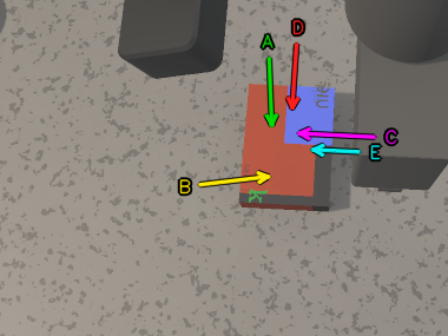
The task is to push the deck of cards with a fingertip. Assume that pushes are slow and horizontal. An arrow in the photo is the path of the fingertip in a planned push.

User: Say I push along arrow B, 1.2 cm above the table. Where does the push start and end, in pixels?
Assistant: From (200, 184) to (268, 176)

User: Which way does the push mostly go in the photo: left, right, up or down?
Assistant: right

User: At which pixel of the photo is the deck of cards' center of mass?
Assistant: (288, 147)

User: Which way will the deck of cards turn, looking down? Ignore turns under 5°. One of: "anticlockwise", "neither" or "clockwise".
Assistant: anticlockwise
